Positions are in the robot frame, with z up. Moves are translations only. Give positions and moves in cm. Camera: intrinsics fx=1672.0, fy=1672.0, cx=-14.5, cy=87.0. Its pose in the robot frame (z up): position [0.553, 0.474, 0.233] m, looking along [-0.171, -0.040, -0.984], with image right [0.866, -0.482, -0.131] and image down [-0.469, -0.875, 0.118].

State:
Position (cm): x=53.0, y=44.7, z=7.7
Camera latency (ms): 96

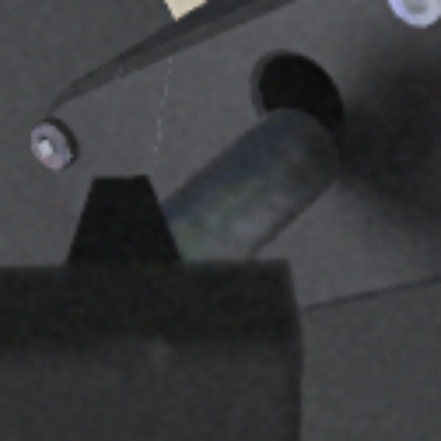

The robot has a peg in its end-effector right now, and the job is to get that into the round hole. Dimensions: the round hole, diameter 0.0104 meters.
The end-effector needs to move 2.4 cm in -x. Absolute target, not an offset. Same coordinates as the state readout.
x=50.6, y=44.7, z=7.7
